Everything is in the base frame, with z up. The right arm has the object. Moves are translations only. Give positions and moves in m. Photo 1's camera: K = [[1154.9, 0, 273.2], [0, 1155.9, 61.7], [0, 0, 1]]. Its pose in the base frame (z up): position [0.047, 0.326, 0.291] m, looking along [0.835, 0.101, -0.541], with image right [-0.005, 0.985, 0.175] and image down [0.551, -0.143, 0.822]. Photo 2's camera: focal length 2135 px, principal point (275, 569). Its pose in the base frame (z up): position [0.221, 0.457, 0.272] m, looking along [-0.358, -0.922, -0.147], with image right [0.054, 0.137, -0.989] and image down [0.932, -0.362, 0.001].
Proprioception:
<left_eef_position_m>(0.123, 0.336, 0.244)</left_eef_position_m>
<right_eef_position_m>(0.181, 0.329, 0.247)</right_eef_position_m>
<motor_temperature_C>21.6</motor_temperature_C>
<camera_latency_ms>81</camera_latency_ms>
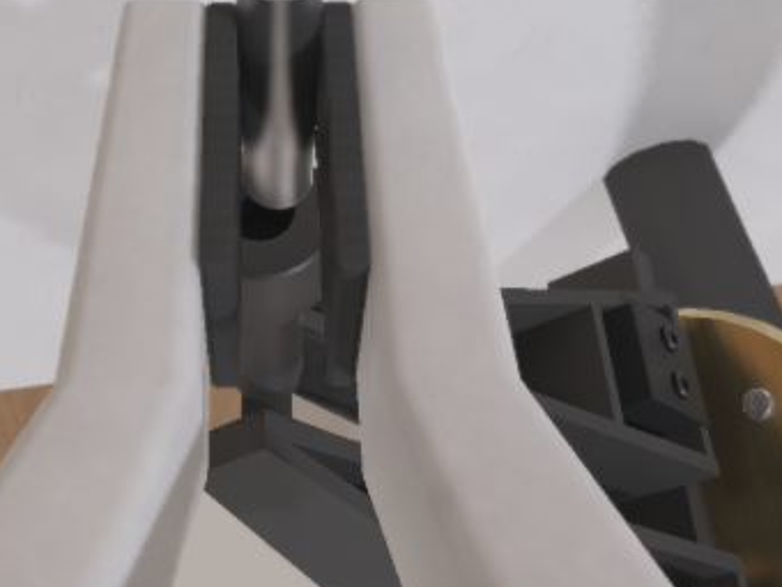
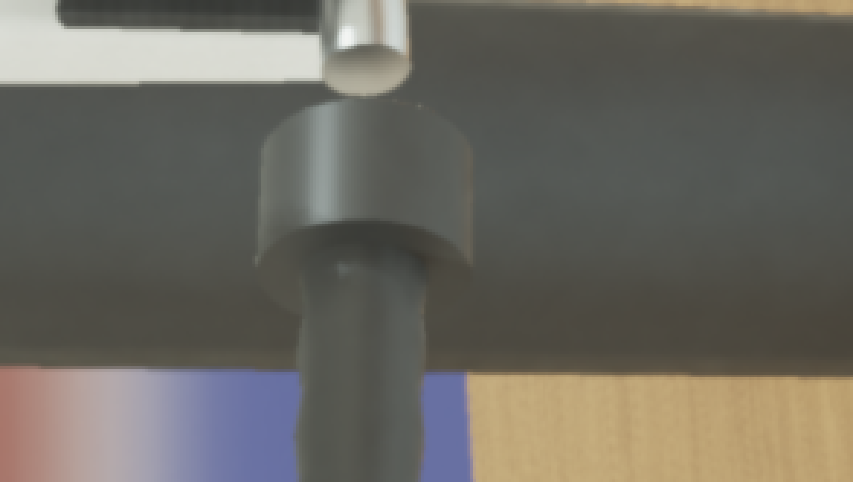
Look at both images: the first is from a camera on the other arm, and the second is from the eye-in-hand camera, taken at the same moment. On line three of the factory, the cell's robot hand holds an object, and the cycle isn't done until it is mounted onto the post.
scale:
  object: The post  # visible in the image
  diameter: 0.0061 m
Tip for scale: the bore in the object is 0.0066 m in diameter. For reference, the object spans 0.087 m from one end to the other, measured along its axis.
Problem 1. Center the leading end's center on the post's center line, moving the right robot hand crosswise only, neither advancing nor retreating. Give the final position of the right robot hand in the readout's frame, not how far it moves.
(0.181, 0.331, 0.247)
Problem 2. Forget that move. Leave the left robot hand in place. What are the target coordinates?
(0.123, 0.336, 0.244)
